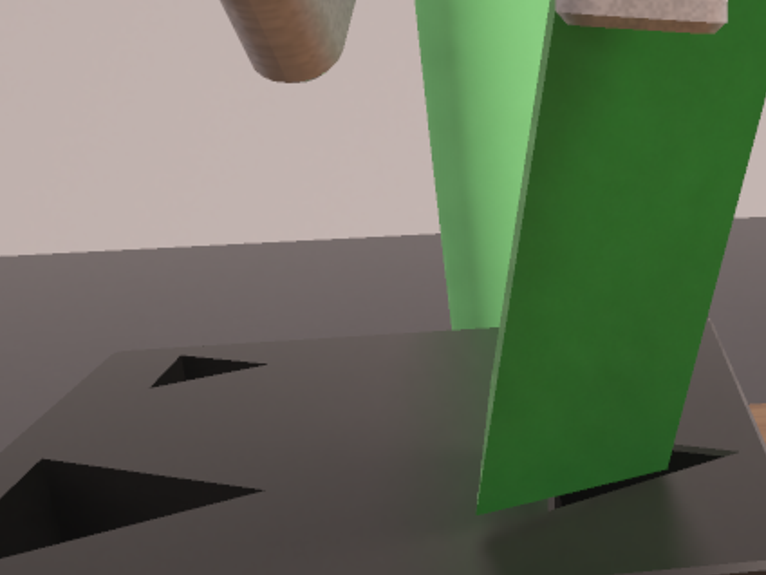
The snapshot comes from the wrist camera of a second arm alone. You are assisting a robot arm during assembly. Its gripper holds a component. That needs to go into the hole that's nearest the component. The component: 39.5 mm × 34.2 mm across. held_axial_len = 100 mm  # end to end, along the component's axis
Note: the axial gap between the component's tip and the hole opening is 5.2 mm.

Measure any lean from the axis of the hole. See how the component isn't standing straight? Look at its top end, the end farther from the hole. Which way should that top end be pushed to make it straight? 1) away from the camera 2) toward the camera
1
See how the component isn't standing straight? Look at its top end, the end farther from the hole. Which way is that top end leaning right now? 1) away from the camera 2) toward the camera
2
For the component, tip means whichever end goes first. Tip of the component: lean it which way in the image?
Right
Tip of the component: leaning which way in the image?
Left
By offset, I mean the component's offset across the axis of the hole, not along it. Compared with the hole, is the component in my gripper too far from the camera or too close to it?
It's too close to the camera.
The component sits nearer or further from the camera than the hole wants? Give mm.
Nearer, 8 mm.
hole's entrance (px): (613,462)
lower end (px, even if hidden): (545,458)
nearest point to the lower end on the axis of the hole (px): (612,437)
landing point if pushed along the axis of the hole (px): (547,483)
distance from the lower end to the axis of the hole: 15 mm
